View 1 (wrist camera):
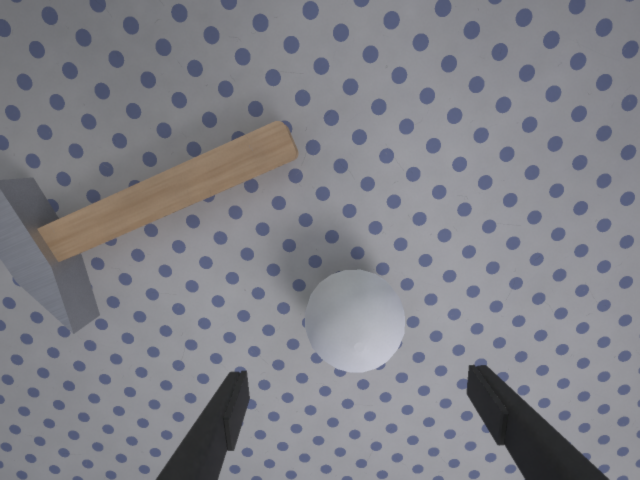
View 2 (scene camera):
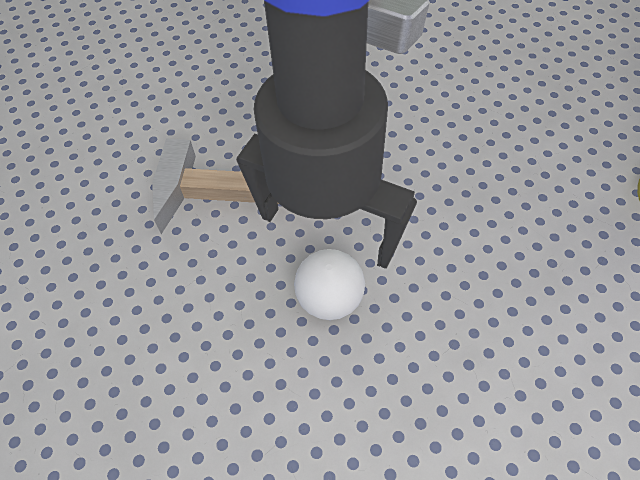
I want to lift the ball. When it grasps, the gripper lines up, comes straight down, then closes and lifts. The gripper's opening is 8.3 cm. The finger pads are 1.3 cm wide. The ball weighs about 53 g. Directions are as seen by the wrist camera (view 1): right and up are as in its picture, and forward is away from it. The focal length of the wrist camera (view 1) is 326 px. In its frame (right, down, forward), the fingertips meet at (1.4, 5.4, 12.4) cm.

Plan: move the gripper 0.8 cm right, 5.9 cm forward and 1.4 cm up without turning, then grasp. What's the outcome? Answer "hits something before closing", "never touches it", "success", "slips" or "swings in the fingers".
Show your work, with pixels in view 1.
Open fingertips: (285, 312) and (432, 308)
Their height above the table: 2.6 cm
Way in: clear.
The fingers overlap it by 3.0 cm from their tips.
Width at the pads: 5.4 cm
Once gripped, the pads press on it head-on.
Weight: about 53 g
Center of mass: (354, 318), 0.4 cm horizontally from the middle of where it's gripped
The pads can hold that.
Answer: success

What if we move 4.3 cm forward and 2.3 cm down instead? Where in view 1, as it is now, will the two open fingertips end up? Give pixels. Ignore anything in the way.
(267, 391) and (428, 387)

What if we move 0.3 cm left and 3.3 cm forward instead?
(258, 354) and (430, 349)

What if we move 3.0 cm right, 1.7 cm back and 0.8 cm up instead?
(329, 382) and (584, 375)

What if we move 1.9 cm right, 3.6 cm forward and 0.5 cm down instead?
(302, 360) and (471, 356)

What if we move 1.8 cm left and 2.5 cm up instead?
(203, 318) and (420, 312)

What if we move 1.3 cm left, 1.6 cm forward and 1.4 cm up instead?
(226, 335) and (419, 330)

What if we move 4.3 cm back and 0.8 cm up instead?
(210, 428) and (546, 420)
